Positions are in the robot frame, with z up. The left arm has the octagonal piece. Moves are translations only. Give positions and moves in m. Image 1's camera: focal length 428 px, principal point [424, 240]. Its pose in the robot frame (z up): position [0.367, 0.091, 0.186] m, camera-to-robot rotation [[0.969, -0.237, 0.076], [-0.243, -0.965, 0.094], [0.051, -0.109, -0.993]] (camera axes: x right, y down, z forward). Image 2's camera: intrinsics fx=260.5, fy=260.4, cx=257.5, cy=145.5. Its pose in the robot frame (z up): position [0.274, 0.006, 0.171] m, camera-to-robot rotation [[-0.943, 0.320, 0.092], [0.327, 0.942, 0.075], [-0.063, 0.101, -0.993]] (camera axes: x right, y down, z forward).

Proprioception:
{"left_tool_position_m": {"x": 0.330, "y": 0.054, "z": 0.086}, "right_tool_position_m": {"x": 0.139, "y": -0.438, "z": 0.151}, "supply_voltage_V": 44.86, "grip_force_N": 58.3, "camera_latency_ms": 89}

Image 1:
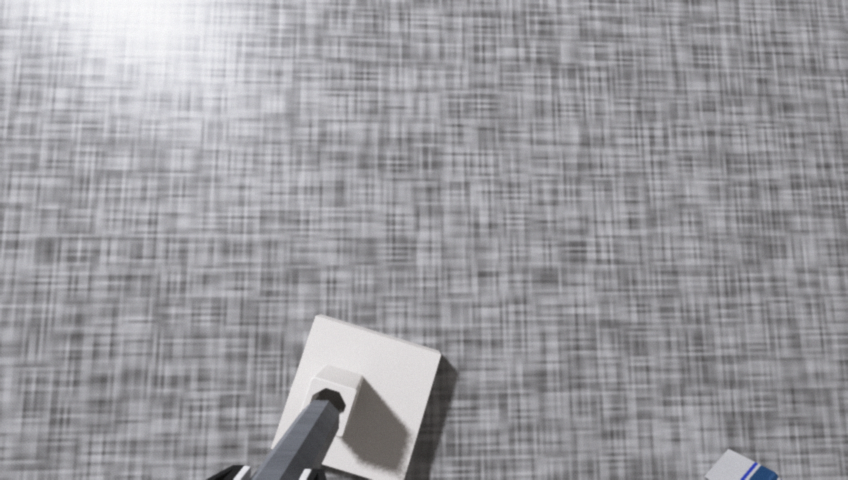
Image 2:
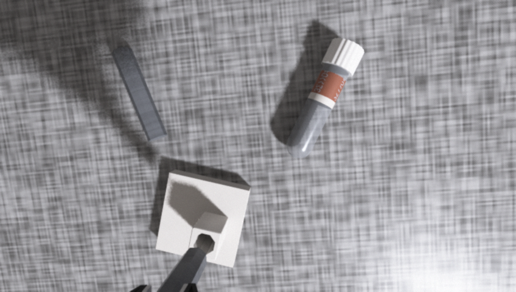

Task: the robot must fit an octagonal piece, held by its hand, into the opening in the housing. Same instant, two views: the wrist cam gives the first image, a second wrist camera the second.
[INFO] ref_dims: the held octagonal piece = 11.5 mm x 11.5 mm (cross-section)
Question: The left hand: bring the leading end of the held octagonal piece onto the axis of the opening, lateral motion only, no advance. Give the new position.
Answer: {"x": 0.329, "y": 0.054, "z": 0.086}
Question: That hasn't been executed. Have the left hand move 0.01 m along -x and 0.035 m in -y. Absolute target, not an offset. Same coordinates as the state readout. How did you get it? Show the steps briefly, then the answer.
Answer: Now at {"x": 0.330, "y": 0.054, "z": 0.086}
Move by {"x": -0.010, "y": -0.035, "z": 0.000}
x: 0.330 - 0.010 = 0.320
y: 0.054 - 0.035 = 0.019
z: 0.086 + 0.000 = 0.086
So: {"x": 0.320, "y": 0.019, "z": 0.086}
